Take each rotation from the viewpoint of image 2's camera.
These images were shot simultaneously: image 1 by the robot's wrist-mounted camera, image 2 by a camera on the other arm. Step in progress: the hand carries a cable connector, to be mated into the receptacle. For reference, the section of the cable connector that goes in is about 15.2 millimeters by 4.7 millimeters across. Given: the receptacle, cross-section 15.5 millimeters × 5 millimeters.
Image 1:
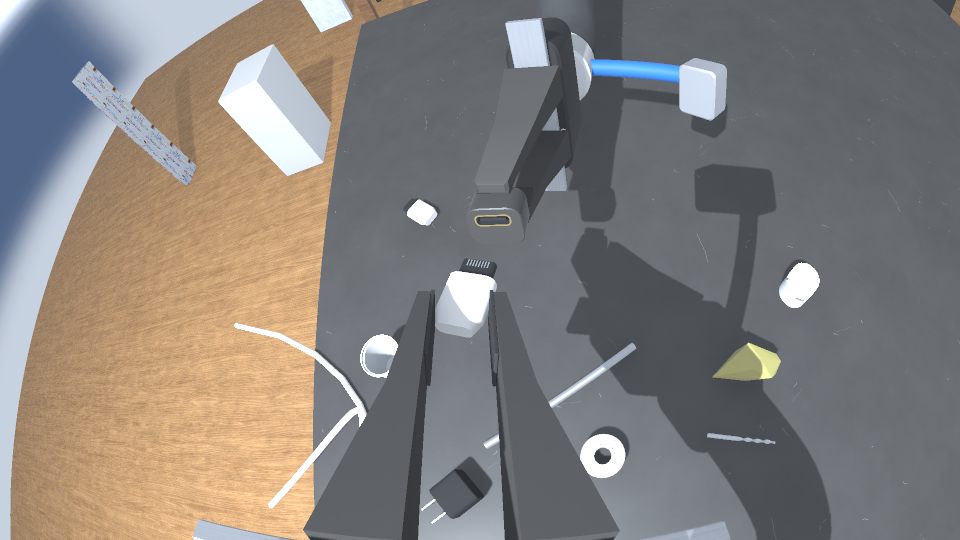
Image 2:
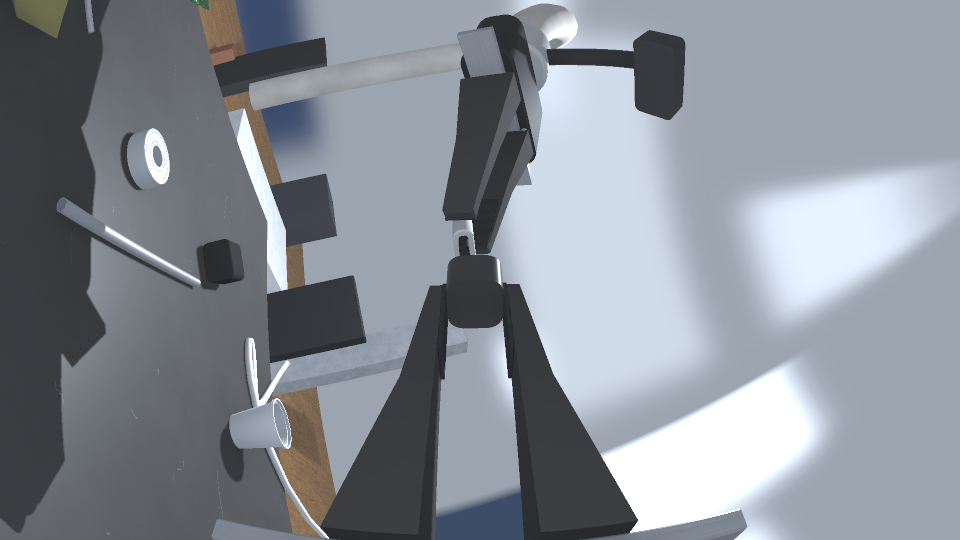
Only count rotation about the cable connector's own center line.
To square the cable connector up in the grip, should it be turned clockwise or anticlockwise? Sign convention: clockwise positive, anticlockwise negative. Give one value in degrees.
-11
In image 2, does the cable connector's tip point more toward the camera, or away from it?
Toward
